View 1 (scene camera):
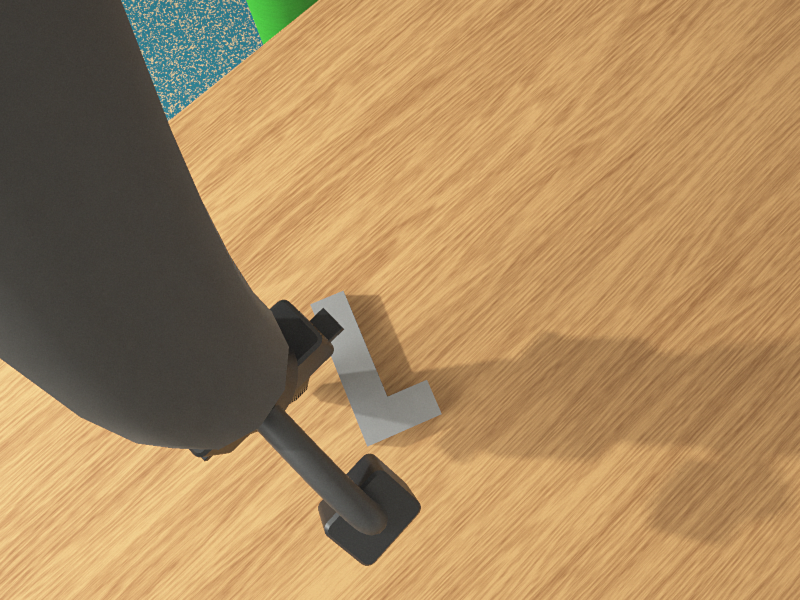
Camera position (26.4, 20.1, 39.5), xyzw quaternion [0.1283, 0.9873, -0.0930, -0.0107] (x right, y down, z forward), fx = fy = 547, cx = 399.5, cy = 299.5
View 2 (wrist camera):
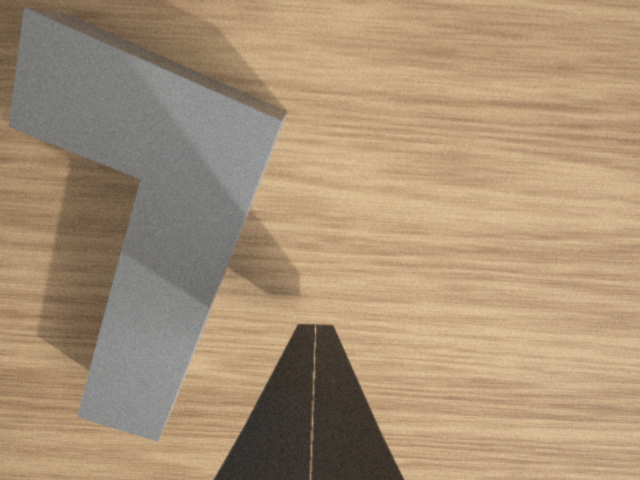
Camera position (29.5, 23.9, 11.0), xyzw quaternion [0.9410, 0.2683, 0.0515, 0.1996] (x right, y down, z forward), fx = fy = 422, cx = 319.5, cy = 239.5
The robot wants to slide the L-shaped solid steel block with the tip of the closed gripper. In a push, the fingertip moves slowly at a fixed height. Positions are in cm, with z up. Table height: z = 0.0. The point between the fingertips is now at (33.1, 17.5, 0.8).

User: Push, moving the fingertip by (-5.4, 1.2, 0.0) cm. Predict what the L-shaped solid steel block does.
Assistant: It slides, and turns counterclockwise by about 20° (seen from above).

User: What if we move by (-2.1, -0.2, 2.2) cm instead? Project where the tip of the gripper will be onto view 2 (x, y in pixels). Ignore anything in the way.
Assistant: (232, 352)

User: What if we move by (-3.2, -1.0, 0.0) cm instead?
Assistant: (200, 305)
